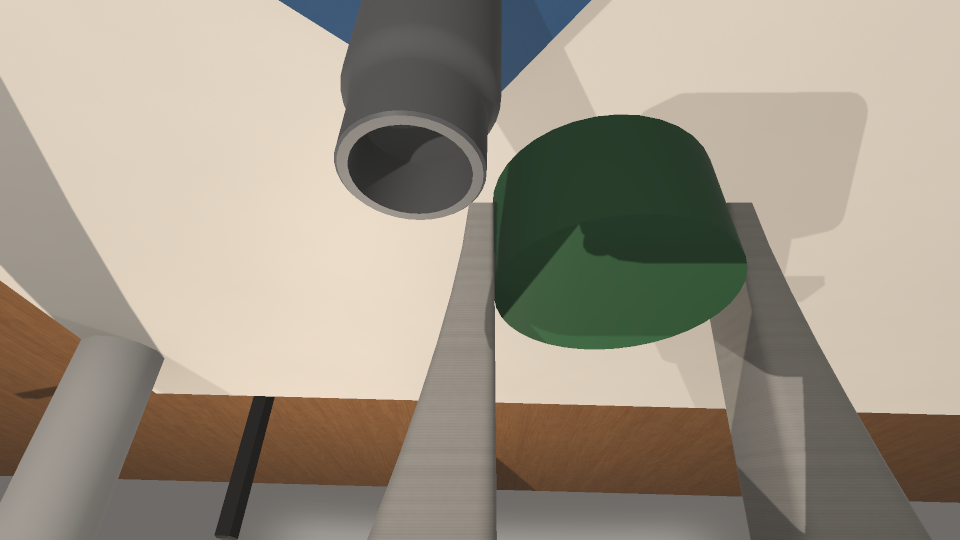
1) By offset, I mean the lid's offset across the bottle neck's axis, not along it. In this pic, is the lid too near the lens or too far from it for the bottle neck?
Too near

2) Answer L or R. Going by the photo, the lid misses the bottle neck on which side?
R
